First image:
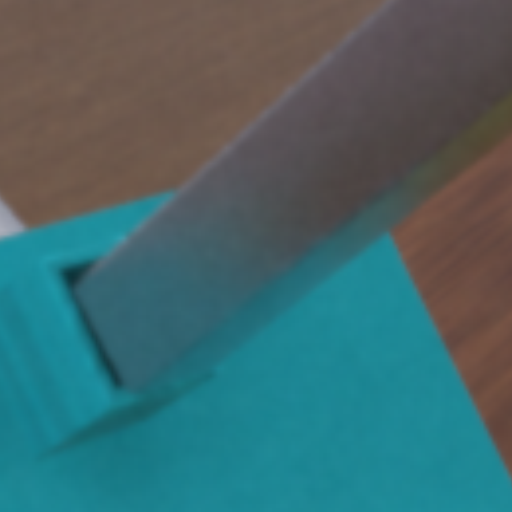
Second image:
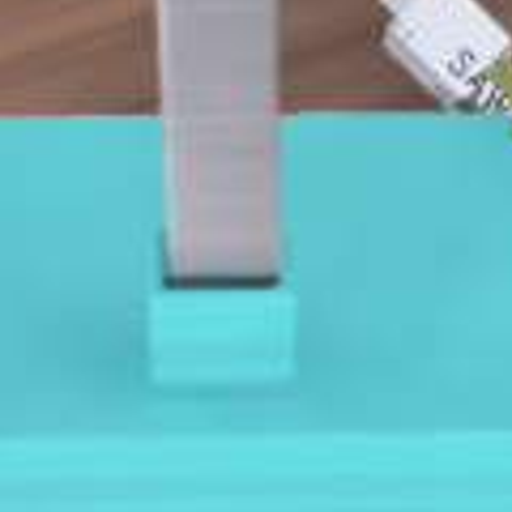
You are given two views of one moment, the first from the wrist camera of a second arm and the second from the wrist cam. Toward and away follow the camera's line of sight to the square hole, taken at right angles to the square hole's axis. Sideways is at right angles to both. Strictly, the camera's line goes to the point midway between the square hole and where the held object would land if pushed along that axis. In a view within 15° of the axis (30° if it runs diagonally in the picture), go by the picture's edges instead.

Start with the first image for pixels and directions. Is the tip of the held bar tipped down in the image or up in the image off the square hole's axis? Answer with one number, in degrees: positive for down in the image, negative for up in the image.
3
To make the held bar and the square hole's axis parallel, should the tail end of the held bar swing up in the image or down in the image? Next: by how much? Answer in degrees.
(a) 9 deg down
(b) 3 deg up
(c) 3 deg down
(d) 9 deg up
c
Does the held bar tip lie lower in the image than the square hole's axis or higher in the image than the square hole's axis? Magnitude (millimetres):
Lower, 1 mm
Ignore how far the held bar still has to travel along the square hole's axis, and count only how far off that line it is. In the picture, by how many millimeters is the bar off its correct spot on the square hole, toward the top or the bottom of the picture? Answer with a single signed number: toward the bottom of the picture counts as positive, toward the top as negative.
+1 mm
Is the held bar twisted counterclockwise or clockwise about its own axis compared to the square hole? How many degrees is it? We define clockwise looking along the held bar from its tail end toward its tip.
0 deg
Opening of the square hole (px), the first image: [134, 314]
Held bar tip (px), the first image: [145, 326]
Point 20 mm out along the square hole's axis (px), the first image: [290, 201]
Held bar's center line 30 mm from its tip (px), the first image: [385, 124]
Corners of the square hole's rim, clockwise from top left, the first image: [57, 269], [152, 242], [208, 357], [115, 389]
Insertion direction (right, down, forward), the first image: [-0.54, 0.33, 0.77]
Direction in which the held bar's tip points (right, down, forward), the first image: [-0.53, 0.39, 0.76]
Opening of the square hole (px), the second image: [221, 259]
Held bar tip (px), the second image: [224, 244]
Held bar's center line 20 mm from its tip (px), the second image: [218, 46]
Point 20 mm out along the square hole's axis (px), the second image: [218, 55]
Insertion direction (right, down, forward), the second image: [-0.01, 0.82, 0.57]
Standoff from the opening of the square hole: 1 mm
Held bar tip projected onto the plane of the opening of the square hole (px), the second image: [224, 251]
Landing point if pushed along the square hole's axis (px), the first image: [139, 330]
